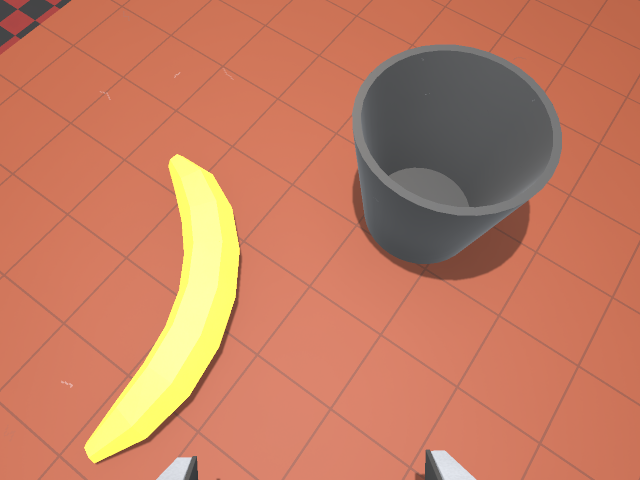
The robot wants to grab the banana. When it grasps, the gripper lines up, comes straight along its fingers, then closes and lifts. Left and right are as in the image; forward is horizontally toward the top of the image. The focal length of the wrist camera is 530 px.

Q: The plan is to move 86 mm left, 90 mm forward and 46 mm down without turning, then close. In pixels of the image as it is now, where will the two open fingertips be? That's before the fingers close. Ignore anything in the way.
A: [51, 265] and [209, 263]

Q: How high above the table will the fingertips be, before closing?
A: 11 mm

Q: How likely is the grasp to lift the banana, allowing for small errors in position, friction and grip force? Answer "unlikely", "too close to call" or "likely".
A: unlikely
